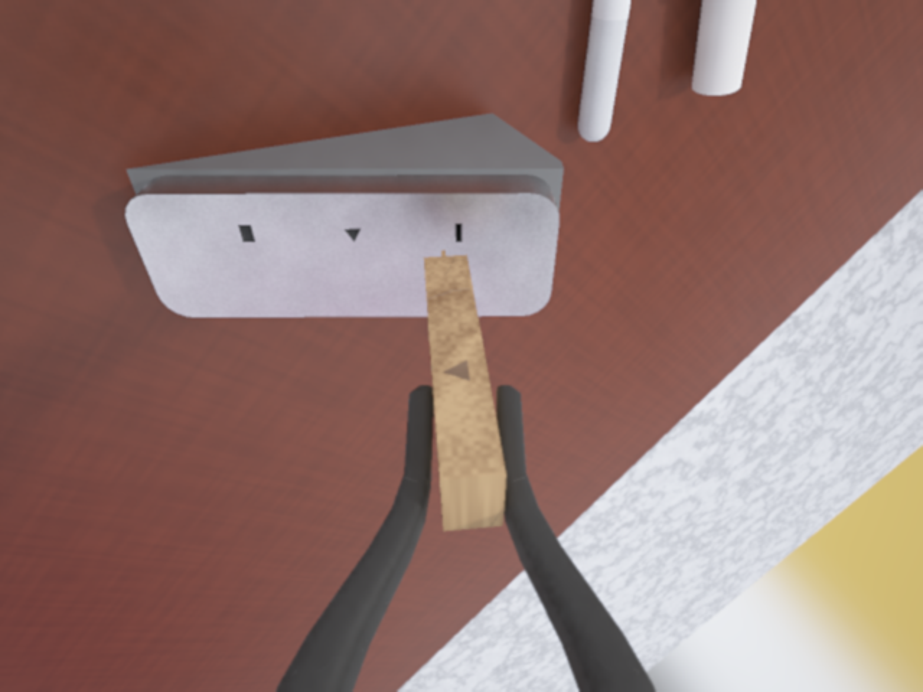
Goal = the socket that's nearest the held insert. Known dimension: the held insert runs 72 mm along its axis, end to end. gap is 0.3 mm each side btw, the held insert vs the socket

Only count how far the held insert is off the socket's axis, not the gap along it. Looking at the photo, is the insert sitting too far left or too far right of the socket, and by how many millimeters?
Too far left, 3.7 mm
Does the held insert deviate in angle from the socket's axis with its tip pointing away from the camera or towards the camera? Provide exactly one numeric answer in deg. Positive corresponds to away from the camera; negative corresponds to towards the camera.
-1.4
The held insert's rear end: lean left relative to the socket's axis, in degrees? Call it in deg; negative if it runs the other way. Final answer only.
-5.1
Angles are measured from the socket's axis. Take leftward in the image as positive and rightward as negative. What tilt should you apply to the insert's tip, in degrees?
-5.1°
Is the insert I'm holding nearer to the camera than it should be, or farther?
It's farther than it should be.
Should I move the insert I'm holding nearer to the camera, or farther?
I should move it nearer.
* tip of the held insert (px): (443, 258)
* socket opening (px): (458, 233)
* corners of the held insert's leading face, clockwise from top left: (441, 250), (445, 249), (445, 266), (441, 266)
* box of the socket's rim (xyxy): [455, 223, 461, 242]
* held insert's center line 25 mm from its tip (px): (451, 321)
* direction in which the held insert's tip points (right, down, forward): [-0.10, -0.68, 0.73]
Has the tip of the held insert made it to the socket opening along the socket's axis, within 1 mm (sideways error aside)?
no
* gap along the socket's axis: 10.8 mm
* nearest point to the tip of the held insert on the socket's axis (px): (458, 254)
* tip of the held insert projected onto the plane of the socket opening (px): (444, 236)
